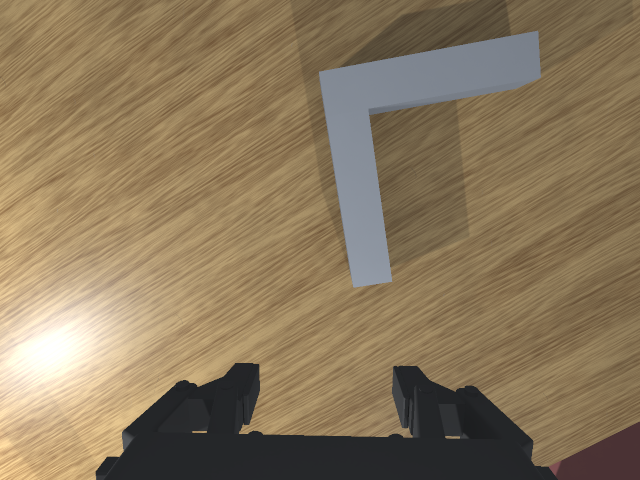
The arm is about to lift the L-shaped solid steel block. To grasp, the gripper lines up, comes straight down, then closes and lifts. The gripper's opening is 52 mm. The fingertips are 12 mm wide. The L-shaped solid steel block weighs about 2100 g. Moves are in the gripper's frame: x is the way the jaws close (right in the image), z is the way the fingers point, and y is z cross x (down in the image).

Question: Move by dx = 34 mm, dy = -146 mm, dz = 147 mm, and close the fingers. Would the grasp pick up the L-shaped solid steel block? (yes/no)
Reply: no
